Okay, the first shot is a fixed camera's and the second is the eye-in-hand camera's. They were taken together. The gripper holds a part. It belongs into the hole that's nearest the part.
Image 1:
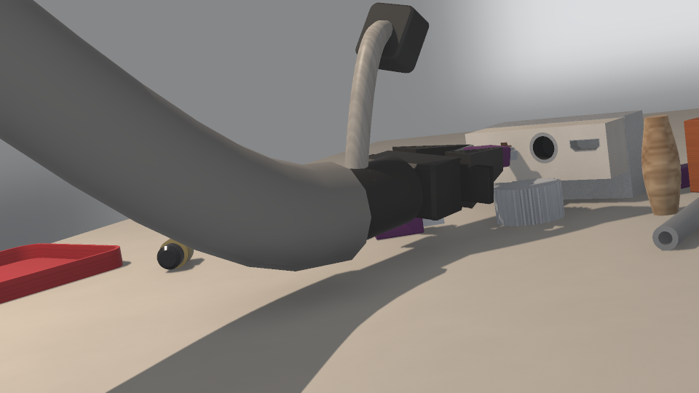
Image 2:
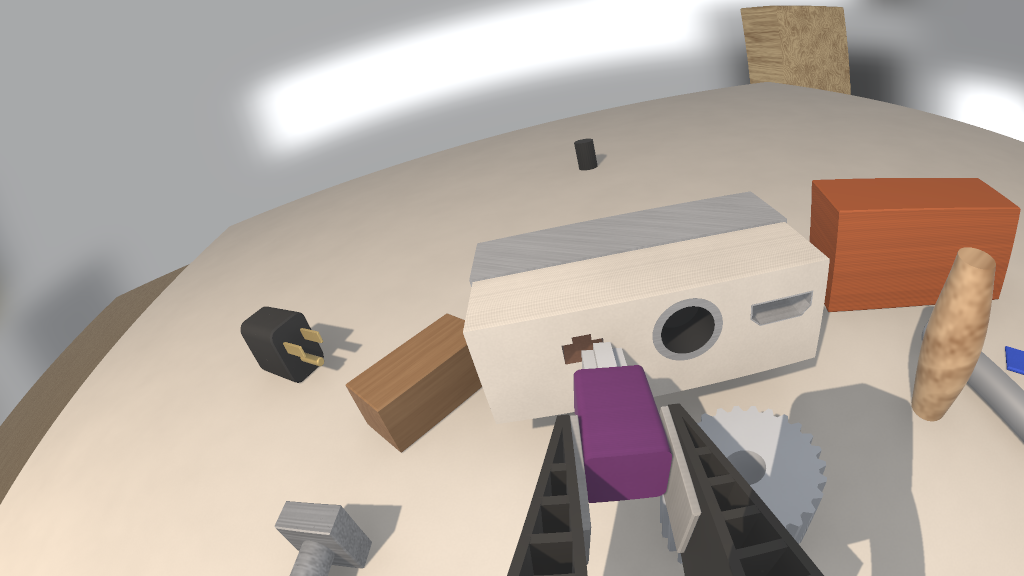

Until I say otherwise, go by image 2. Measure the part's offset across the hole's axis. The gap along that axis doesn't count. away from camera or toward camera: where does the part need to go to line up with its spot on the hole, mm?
toward camera, 3.2 mm
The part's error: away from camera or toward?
Away from the camera.
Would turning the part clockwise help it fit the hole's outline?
No.
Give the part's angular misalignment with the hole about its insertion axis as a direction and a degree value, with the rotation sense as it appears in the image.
clockwise 8 deg
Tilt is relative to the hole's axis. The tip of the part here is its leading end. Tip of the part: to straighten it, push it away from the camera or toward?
Toward
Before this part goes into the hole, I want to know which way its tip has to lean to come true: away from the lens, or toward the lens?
Toward the lens
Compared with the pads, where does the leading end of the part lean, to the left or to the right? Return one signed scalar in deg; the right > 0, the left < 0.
1
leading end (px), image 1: (510, 154)
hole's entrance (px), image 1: (504, 150)
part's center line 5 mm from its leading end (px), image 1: (506, 154)
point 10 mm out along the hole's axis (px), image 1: (497, 152)
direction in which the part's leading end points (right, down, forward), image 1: [0.65, -0.09, 0.76]
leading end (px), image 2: (601, 358)
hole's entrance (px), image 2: (584, 351)
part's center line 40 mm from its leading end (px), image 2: (622, 454)
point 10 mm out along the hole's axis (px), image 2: (587, 373)
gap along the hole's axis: 0.7 mm
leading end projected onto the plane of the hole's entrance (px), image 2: (601, 356)
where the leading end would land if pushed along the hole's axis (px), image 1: (510, 154)
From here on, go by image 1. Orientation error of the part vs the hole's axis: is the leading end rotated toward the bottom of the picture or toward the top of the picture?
down
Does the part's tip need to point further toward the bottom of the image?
No
